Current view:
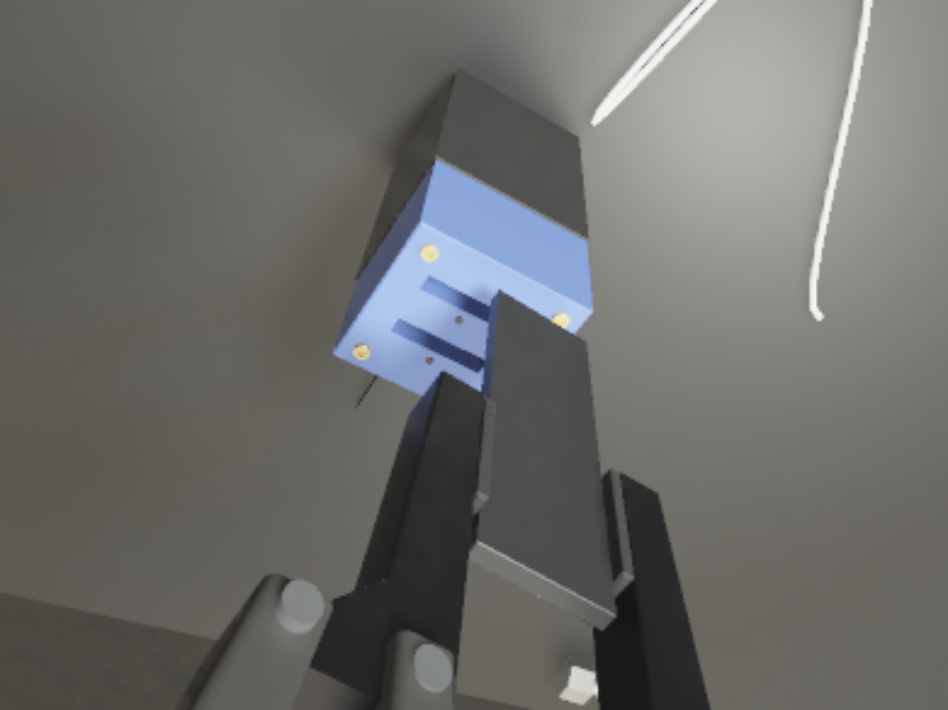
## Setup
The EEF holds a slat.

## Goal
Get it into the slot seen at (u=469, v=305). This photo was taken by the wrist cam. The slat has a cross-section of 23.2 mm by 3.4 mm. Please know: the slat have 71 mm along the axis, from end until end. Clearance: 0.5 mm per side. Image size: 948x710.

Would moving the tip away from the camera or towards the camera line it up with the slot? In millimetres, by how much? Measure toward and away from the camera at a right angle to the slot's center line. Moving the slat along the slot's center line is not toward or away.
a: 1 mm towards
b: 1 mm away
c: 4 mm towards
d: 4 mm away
d
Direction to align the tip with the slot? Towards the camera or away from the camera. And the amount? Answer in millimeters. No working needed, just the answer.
4 mm away
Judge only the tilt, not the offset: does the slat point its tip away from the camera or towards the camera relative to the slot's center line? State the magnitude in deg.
8° away
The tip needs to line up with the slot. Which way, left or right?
Left
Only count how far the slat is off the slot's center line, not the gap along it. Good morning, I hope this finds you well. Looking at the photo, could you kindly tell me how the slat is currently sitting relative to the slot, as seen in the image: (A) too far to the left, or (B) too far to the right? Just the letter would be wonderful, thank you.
B
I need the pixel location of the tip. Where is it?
(539, 320)
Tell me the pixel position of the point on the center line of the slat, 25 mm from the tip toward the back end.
(539, 388)
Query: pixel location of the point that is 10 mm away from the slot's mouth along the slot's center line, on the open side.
(466, 333)
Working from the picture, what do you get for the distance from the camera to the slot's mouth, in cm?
19.5 cm
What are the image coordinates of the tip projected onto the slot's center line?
(466, 331)
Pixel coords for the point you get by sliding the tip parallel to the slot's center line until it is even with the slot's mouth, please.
(539, 294)
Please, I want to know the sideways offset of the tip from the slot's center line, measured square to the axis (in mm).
16
